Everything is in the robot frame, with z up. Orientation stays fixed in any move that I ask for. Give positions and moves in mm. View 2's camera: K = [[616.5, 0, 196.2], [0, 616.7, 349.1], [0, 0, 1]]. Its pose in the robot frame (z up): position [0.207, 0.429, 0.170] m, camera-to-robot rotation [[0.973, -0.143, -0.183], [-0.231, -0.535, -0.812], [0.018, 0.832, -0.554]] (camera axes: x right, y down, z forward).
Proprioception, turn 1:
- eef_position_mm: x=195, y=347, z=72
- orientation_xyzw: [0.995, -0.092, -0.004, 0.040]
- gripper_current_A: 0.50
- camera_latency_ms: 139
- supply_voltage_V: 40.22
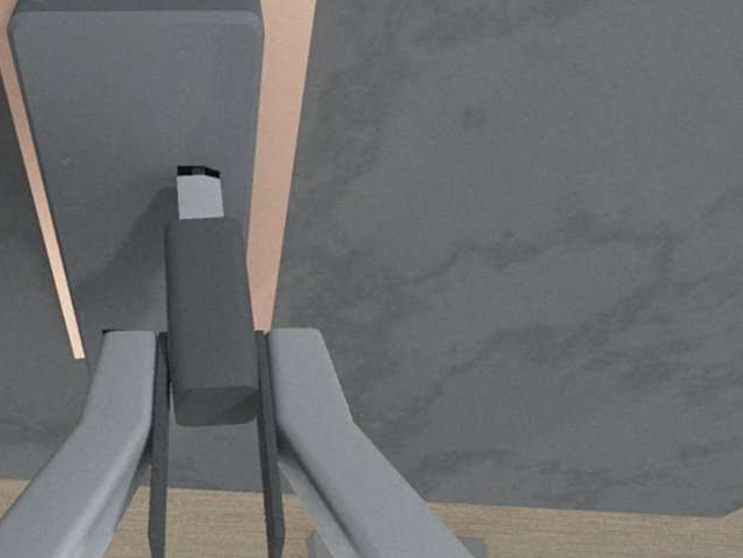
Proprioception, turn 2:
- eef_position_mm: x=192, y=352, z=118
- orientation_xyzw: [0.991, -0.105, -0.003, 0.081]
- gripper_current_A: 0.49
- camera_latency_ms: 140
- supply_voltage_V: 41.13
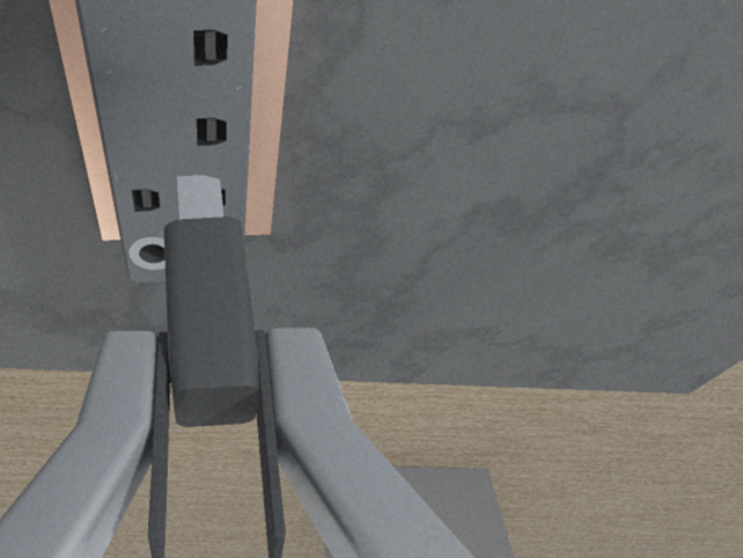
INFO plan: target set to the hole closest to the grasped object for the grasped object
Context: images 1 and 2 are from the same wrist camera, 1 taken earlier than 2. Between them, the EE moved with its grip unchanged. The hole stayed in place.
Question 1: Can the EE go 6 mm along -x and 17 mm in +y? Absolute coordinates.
x=186, y=369, z=118
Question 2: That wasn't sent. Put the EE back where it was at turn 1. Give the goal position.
x=195, y=347, z=72
